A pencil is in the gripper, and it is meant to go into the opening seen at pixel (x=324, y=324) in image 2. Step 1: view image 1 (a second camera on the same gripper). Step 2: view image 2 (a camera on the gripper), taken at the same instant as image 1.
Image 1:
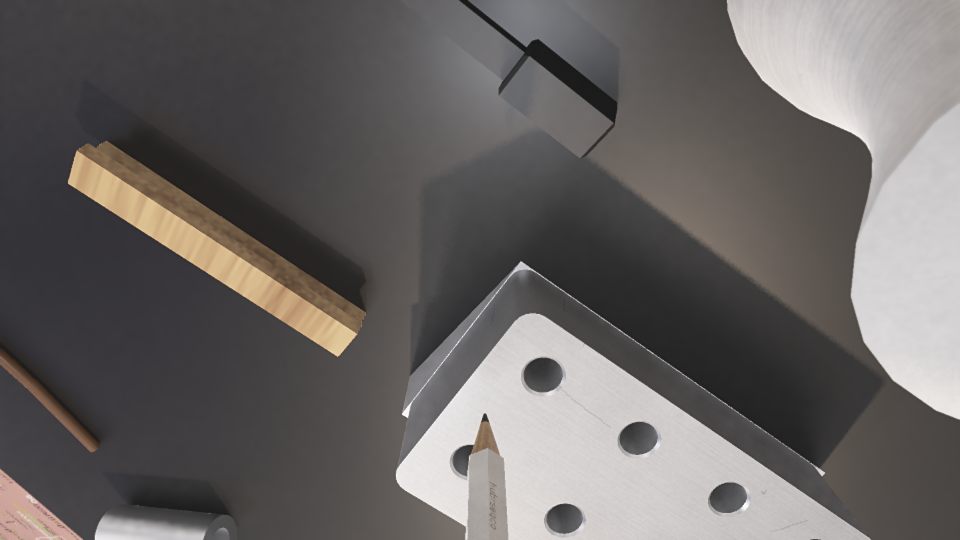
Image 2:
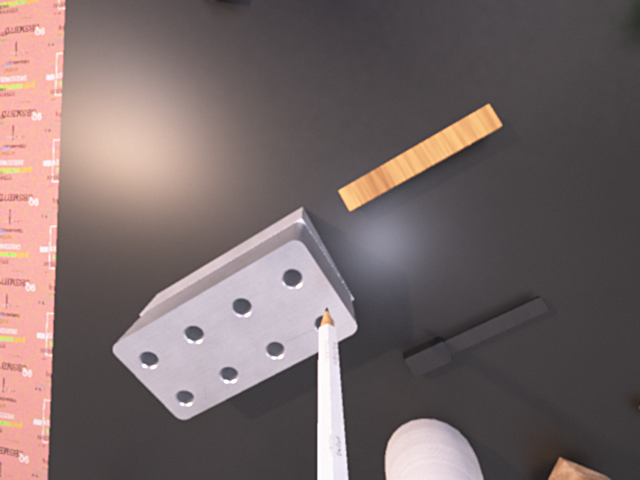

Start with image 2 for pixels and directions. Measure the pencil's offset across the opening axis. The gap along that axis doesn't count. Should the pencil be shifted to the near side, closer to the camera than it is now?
No
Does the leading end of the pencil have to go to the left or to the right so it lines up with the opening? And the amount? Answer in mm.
left, 1.7 mm
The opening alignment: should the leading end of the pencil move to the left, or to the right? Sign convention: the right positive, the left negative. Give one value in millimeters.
-1.7
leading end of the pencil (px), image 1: [485, 414]
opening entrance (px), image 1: [543, 376]
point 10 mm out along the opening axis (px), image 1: [546, 396]
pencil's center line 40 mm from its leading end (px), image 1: [486, 528]
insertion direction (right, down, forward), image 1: [0.01, -0.31, 0.95]
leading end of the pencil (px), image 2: [326, 308]
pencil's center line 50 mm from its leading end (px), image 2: [329, 381]
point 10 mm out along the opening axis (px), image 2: [324, 335]
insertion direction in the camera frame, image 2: [-0.01, -0.32, 0.95]
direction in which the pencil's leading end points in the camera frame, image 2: [0.00, -0.33, 0.95]
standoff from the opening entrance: 9.8 mm
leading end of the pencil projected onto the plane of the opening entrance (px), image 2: [326, 298]
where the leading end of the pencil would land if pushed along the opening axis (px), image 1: [485, 394]
